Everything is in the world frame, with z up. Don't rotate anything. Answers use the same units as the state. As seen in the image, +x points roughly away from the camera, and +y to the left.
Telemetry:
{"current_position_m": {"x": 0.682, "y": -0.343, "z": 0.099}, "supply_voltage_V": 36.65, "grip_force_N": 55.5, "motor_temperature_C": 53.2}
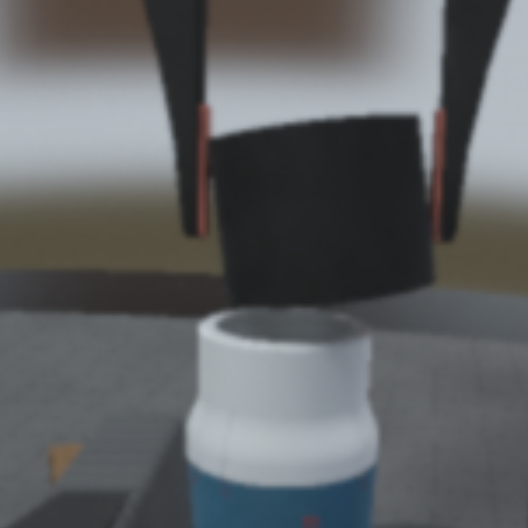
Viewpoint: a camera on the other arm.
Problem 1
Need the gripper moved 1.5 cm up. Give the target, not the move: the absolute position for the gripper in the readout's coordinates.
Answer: {"x": 0.682, "y": -0.343, "z": 0.114}
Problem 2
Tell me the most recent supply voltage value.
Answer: 36.65 V
